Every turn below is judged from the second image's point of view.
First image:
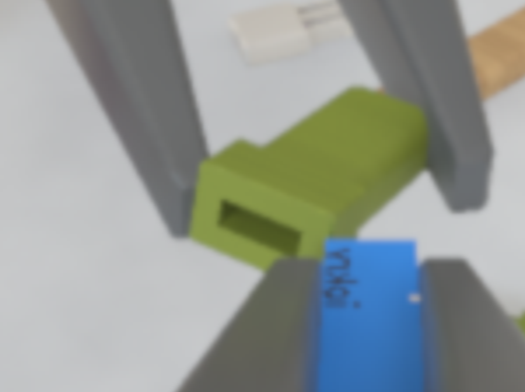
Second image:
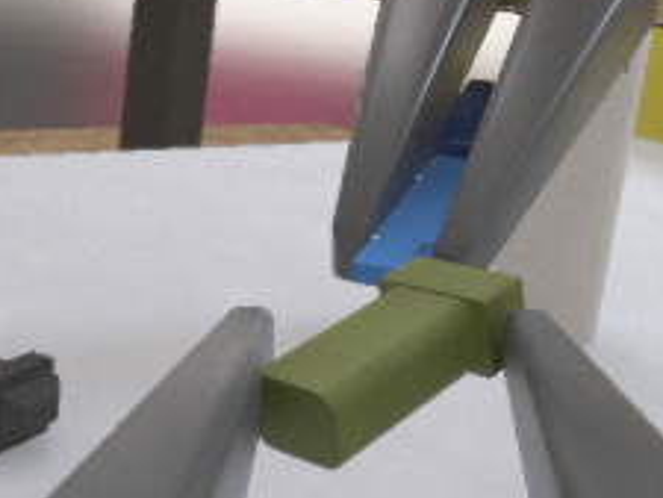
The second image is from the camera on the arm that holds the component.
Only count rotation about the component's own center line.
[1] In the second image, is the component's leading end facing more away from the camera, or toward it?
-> Away
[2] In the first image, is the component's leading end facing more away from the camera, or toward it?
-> Toward
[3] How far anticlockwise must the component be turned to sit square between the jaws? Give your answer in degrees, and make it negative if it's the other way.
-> -10
